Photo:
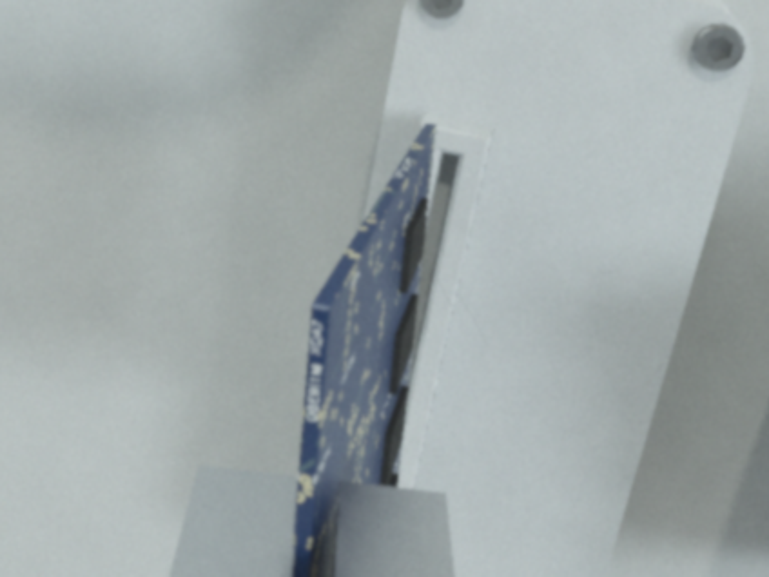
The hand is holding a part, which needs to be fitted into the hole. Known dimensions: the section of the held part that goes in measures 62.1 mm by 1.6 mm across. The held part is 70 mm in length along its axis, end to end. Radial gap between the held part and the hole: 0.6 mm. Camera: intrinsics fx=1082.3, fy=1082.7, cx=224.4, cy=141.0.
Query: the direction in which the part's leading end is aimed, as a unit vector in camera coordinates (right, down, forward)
[0.31, -0.23, 0.92]

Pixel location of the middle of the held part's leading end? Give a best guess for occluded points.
(410, 324)

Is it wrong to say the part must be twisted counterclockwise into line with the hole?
Yes

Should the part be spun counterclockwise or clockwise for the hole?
Clockwise

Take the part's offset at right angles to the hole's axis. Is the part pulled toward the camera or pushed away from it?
pulled

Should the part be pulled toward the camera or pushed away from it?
pushed

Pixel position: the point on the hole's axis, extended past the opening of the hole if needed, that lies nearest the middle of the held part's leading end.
(401, 366)

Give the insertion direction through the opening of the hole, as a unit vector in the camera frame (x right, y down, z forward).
[0.31, -0.25, 0.92]

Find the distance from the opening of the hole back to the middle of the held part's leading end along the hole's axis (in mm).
9

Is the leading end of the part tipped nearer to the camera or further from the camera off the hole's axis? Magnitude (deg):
1 deg further

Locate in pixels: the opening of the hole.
(410, 342)

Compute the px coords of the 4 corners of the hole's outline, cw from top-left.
(440, 152), (459, 156), (383, 512), (366, 507)

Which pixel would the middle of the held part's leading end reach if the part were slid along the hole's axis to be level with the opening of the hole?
(418, 302)

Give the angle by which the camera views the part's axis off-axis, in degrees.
24

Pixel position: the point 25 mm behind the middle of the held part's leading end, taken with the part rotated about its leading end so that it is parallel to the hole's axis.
(380, 404)
